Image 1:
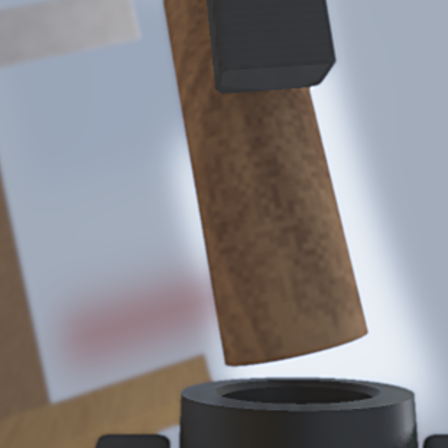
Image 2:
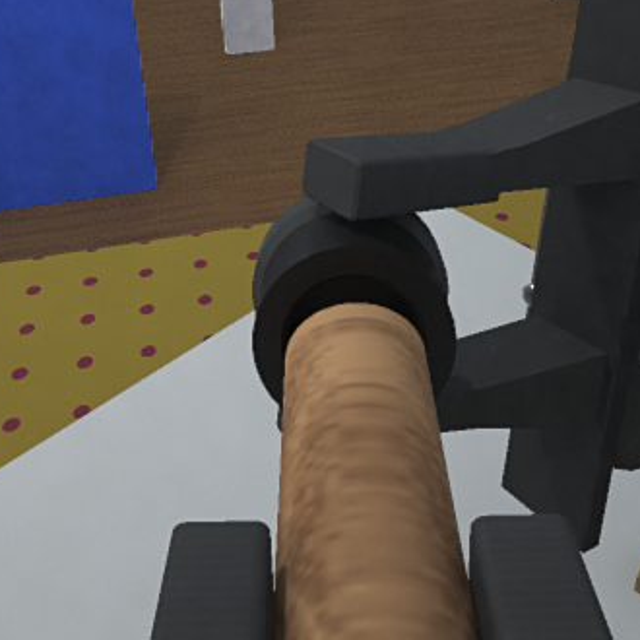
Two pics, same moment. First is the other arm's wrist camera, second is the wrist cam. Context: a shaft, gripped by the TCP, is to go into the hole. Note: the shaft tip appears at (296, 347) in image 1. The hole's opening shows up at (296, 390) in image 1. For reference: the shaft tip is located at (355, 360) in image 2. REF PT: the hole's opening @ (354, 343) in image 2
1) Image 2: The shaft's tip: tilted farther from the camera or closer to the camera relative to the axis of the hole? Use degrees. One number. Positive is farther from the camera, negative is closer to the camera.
-12.0
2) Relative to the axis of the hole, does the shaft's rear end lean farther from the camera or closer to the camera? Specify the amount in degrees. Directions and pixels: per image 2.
12.0° farther
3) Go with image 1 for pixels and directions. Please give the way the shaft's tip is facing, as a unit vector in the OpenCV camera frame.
[0.20, 0.93, -0.29]
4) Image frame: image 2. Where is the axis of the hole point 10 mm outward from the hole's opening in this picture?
(357, 381)
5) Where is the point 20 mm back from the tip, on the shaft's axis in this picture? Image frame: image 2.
(364, 485)
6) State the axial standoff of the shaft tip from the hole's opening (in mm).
4.9
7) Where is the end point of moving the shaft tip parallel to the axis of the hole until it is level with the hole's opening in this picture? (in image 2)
(354, 343)
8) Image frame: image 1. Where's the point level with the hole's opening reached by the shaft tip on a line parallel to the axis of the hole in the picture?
(297, 390)
